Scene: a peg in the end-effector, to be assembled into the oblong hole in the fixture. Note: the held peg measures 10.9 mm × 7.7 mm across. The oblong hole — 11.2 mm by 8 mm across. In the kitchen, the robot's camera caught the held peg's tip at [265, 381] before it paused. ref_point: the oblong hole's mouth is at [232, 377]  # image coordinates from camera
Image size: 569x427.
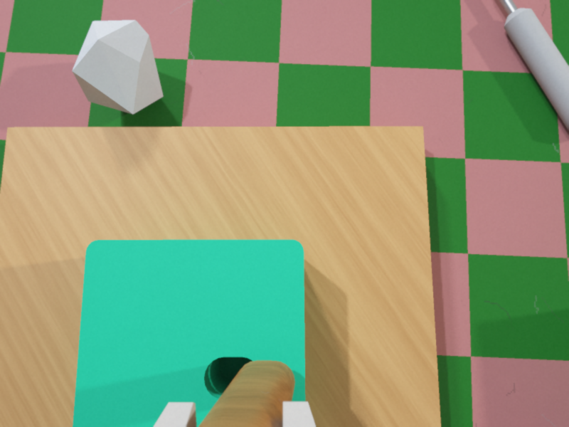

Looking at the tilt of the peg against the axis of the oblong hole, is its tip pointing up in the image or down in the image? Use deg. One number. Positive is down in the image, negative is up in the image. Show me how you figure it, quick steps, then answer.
Tip at [265, 381]
20 mm back along its center line: [250, 417]
If it were straight, that would be at [260, 406]
The difference has a component of 10.9 px down in the image
At about 7.38 px/mm, that's 10.9 / 7.38 = 1.5 mm
Its back end leans asin(1.5 / 20) = 4° that way, so its tip points up in the image
Final answer: -4

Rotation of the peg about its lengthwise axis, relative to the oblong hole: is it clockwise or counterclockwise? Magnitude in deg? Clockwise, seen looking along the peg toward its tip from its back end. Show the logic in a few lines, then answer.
Across its tip, its midline runs from [237, 381] to [294, 382]
Matched to the oblong hole, that would run from [237, 381] to [294, 382]
So it's rolled about 0°
Final answer: 0°

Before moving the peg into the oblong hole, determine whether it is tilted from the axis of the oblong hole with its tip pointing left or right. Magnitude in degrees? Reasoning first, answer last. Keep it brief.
Tip at [265, 381]
20 mm back along its center line: [250, 417]
If it were straight, that would be at [260, 406]
The difference has a component of 10.2 px left
At about 6.95 px/mm, that's 10.2 / 6.95 = 1.5 mm
Its back end leans asin(1.5 / 20) = 4° that way, so its tip points right
Final answer: Right, 4°

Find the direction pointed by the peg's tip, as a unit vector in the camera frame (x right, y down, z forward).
[0.07, 0.11, 0.99]

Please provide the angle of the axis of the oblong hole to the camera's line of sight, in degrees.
11°

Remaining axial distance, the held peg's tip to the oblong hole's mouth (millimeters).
Hard to tell from nearly end-on: probably 2 to 13 mm. A look from the side would help.

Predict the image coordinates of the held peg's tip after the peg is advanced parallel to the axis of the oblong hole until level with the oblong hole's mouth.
[266, 377]
